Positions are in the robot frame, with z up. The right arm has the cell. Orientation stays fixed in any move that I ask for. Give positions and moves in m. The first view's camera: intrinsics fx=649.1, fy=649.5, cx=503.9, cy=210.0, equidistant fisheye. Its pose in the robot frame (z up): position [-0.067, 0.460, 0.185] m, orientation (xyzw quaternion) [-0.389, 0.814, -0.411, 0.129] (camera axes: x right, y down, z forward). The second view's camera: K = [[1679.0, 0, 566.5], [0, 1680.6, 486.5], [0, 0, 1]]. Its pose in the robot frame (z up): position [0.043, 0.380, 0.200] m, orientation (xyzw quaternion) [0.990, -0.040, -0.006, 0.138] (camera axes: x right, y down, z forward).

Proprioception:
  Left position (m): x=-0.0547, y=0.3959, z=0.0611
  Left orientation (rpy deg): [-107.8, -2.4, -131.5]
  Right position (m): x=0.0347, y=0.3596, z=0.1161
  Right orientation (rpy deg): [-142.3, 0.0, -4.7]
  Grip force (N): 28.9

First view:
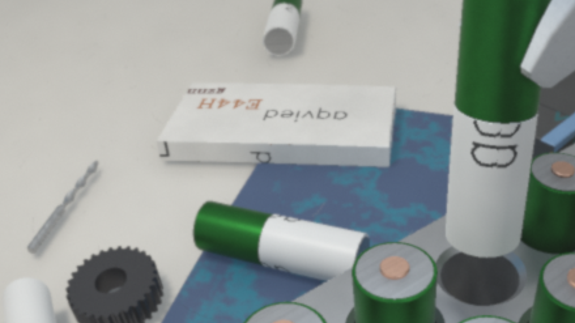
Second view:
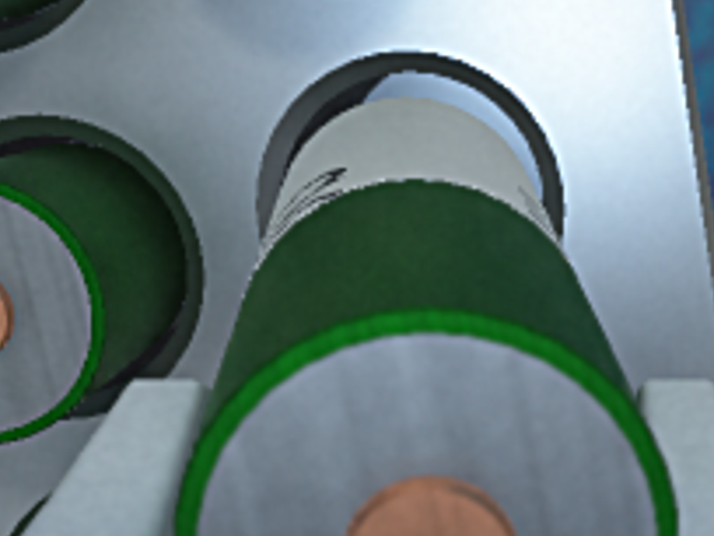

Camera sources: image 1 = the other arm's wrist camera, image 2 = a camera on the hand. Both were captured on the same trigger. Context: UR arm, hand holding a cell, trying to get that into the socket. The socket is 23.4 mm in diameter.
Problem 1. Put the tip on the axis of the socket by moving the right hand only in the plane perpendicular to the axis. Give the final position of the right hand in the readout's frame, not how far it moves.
x=0.0336, y=0.3597, z=0.1161

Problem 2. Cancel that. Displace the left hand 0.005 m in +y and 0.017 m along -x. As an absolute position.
x=-0.0717, y=0.4009, z=0.0611
